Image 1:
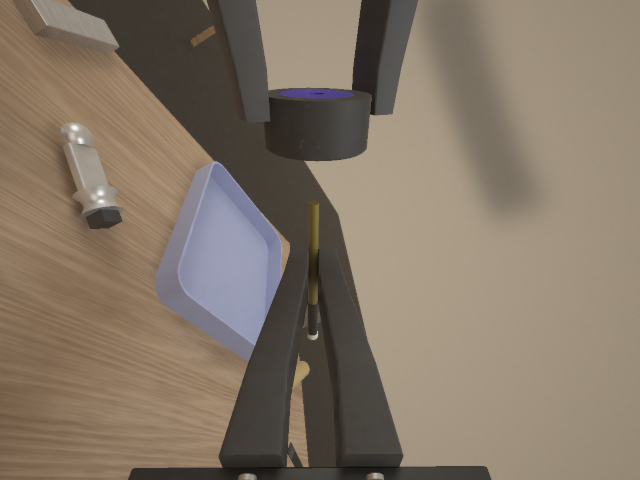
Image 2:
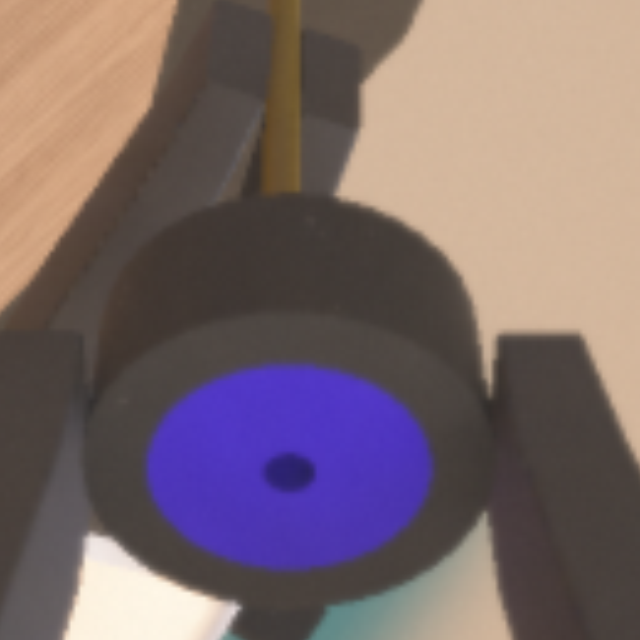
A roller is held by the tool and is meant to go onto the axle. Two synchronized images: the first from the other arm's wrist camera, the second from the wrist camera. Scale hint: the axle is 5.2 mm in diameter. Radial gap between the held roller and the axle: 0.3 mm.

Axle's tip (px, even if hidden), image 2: [281, 214]
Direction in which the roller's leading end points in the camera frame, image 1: [-0.02, 0.86, 0.51]
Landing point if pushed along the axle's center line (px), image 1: [315, 202]
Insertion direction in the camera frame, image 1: [-0.02, 0.86, 0.51]
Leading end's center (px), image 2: [289, 343]

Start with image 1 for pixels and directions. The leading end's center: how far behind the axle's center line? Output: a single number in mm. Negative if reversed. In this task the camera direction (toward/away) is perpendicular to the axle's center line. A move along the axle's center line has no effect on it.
0.7
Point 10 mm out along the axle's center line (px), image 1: [313, 183]
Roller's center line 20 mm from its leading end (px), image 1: [316, 98]
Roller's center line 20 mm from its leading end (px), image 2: [289, 461]
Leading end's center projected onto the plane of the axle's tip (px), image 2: [289, 212]
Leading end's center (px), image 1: [316, 146]
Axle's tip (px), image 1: [313, 202]
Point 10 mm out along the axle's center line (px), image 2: [281, 259]
